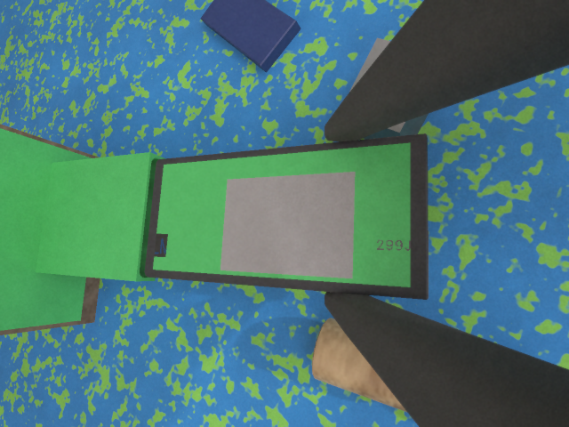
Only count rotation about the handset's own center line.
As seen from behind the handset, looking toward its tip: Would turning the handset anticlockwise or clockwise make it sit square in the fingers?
anticlockwise
